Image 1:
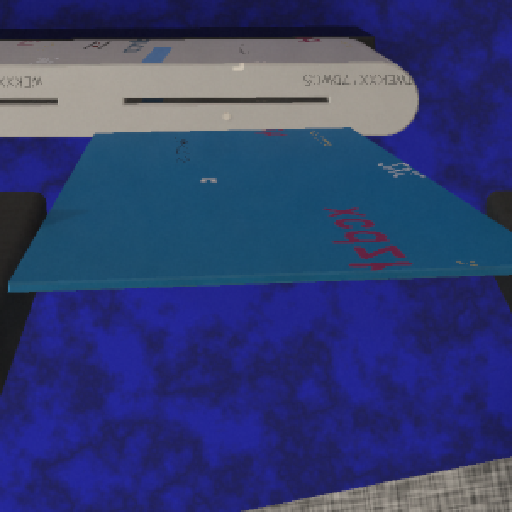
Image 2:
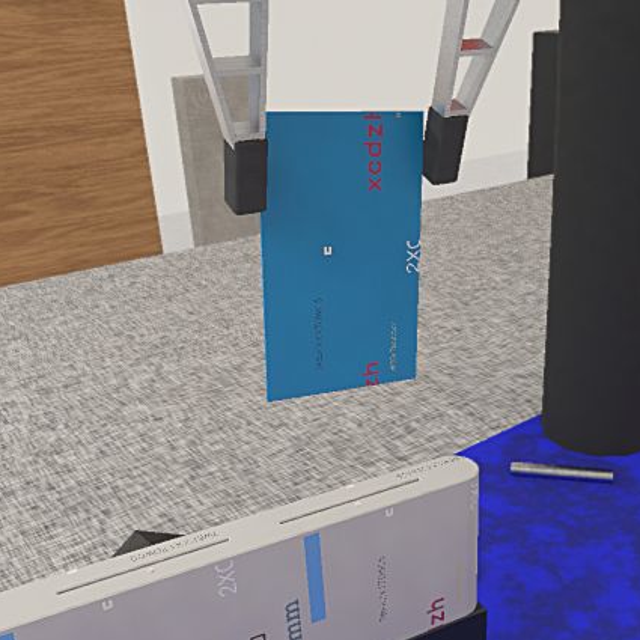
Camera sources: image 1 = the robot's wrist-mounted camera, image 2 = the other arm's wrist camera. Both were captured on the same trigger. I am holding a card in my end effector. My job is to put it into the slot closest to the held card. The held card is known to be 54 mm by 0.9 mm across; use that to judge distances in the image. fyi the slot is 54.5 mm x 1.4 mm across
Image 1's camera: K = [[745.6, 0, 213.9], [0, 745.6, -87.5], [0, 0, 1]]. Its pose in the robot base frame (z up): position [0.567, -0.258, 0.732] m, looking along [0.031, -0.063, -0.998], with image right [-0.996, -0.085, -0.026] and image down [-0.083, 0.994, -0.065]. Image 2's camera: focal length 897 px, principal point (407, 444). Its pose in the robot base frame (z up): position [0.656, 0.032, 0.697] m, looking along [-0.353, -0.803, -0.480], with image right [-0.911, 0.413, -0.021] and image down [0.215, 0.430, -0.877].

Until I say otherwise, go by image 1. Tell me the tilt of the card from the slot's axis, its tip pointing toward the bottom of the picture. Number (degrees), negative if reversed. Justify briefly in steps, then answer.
Tip at (224, 132)
50 mm back along its center line: (250, 189)
If it were straight, that would be at (219, 211)
The difference has a component of 21.9 px toward the top of the picture
At about 7.1 px/mm, that's 21.9 / 7.1 = 3.1 mm
Its rear end leans asin(3.1 / 50) = 4° that way, so its tip points toward the bottom of the picture
Final answer: +4
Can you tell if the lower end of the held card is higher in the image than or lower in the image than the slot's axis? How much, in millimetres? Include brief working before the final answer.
Tip at (224, 132), slot at (226, 101)
Gap along the axis ≈ 42.0 mm
Pushed straight in, it lands at (226, 96)
Its miss has a component of 4.6 px toward the top of the picture
Scale that way ≈ 3.8 px/mm
Offset = 4.6 / 3.8 = 1.2 mm
Final answer: Higher, 1.2 mm
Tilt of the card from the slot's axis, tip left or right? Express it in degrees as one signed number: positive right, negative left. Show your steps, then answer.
Tip at (224, 132)
50 mm back along its center line: (250, 189)
If it were straight, that would be at (219, 211)
The difference has a component of 30.8 px right
At about 6.94 px/mm, that's 30.8 / 6.94 = 4.4 mm
Its rear end leans asin(4.4 / 50) = 5° that way, so its tip points left
Final answer: -5
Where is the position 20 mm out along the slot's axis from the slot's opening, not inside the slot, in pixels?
(225, 116)
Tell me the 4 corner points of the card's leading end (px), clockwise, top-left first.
(101, 132), (343, 127), (343, 131), (101, 137)
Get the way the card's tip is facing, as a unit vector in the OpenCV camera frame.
[-0.06, 0.13, 0.99]
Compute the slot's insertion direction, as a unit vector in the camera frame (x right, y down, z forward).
[0.03, 0.07, 1.00]
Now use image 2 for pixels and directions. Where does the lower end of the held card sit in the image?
(344, 389)
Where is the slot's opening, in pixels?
(352, 499)
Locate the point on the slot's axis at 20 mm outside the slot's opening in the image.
(349, 449)
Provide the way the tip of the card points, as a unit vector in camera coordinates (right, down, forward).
[-0.03, 0.92, 0.39]
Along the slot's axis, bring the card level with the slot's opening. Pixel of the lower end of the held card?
(350, 498)
